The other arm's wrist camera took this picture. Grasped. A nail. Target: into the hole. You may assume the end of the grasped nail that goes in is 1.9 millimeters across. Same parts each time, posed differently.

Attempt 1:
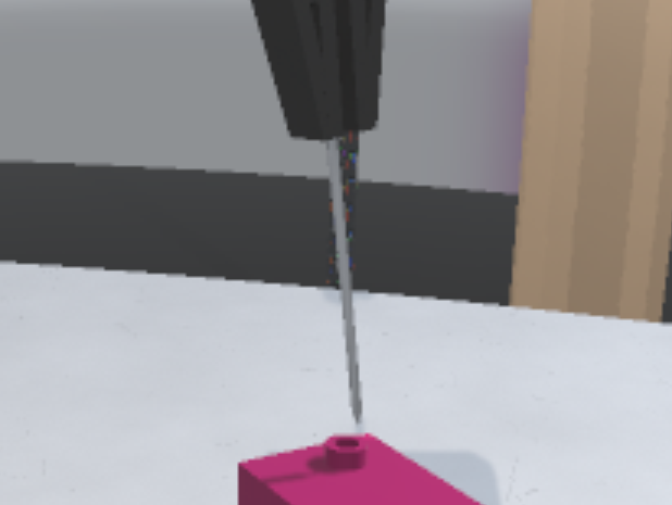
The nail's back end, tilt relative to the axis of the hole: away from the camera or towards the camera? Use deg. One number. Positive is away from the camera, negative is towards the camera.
-2
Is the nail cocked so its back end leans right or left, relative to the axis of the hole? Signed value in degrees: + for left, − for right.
7
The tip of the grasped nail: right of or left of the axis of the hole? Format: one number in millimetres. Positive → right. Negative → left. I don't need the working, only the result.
2
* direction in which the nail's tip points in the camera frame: [0.10, 0.90, 0.42]

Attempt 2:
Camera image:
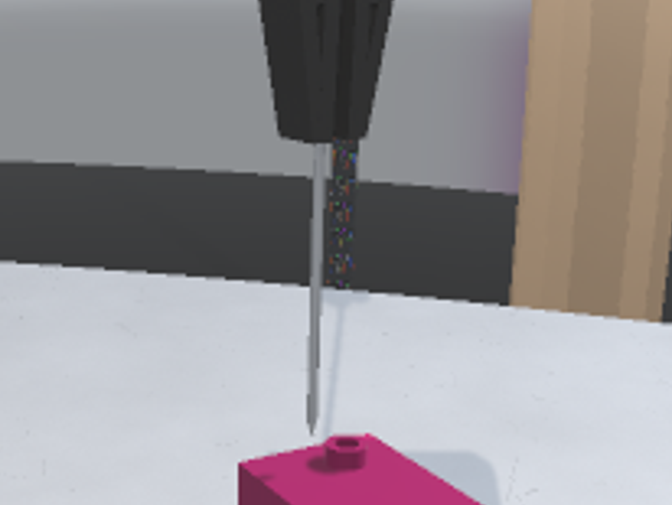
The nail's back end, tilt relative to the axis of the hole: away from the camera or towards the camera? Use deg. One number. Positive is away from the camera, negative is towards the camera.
0
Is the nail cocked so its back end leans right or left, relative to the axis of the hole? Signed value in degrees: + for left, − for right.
0
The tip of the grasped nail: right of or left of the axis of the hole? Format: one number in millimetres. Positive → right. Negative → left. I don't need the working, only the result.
-6
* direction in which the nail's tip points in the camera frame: [-0.02, 0.92, 0.40]

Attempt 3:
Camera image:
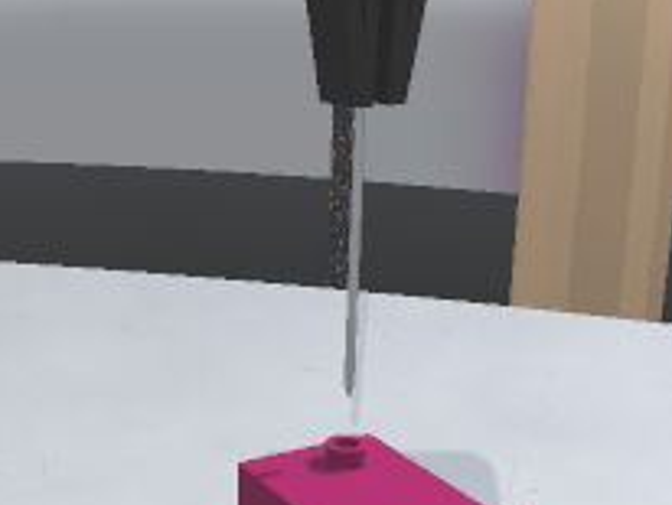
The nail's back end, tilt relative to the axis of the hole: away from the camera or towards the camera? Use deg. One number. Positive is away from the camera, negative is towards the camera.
0
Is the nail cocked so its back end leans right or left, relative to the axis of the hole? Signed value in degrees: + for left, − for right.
0
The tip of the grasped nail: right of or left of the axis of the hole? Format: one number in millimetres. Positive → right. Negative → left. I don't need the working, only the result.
0
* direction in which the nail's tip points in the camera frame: [-0.03, 0.92, 0.40]

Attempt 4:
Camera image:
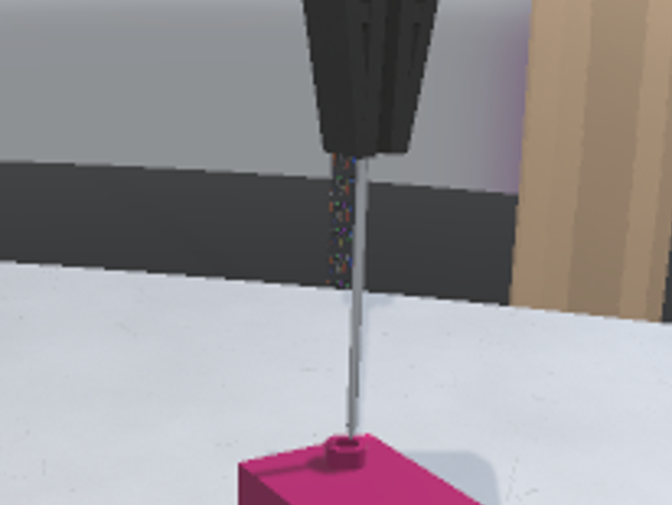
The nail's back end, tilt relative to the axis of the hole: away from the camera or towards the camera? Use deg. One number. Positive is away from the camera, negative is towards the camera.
0
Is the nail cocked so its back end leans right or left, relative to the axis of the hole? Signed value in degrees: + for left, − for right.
0
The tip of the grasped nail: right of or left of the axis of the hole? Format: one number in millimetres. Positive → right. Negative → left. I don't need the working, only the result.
1
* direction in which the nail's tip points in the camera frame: [-0.03, 0.92, 0.40]

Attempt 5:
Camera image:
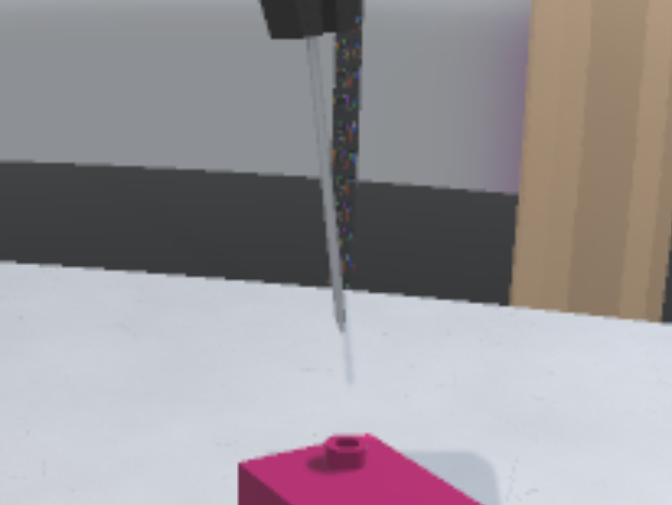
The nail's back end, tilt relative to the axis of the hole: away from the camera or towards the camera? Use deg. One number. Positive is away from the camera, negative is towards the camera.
-1
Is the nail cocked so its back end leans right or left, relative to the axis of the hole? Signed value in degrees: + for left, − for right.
7
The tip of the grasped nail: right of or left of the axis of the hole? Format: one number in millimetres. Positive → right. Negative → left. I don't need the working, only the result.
-2
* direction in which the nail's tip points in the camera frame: [0.10, 0.91, 0.40]

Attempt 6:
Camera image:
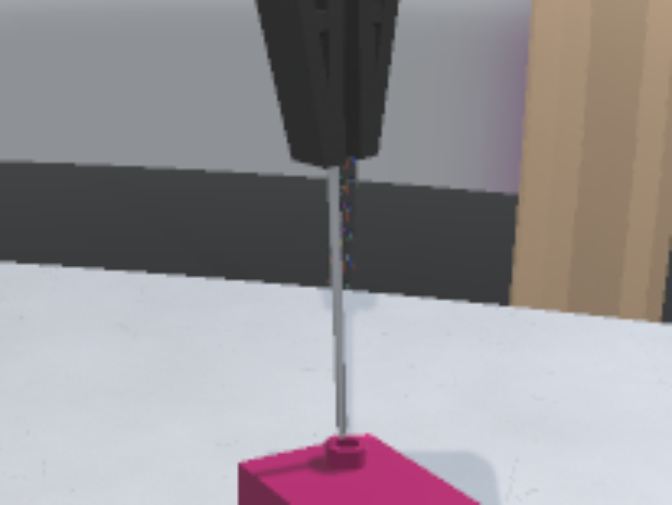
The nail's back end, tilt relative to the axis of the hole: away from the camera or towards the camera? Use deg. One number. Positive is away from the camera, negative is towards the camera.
-5
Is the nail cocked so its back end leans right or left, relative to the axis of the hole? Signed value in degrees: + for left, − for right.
4
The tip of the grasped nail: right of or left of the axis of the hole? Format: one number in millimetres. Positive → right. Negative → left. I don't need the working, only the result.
-1
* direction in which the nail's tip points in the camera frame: [0.04, 0.88, 0.47]

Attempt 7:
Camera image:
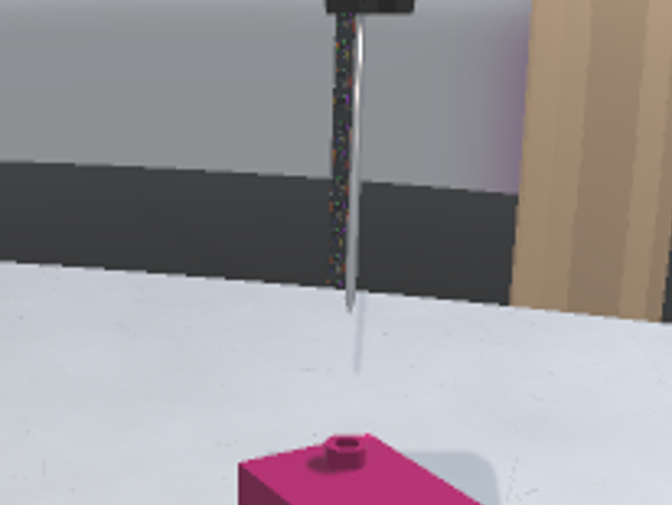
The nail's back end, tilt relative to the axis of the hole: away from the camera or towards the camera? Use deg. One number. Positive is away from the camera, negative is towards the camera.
13
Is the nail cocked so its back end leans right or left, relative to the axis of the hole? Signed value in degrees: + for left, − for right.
0
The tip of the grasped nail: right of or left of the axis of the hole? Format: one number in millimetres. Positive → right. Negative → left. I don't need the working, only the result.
0
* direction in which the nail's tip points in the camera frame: [-0.04, 0.98, 0.19]

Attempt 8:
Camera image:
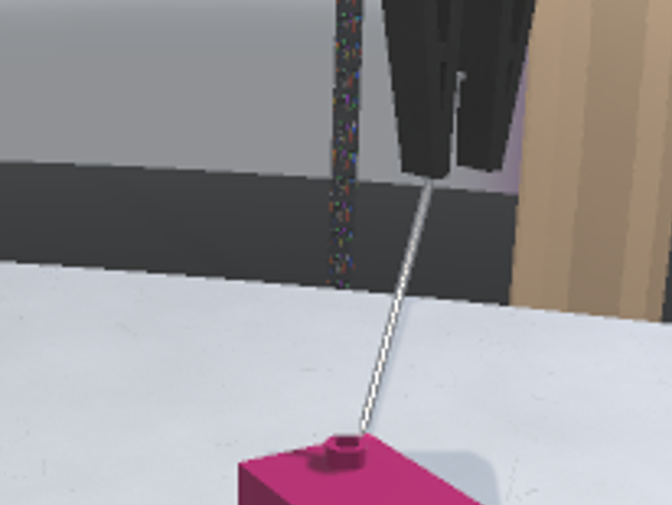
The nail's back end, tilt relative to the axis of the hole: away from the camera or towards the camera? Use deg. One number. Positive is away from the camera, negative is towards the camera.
31
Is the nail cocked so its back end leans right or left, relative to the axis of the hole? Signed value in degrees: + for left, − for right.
-13
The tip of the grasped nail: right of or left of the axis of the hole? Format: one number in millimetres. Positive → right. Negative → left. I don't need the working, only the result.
3
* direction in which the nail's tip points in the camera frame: [-0.27, 0.96, -0.11]
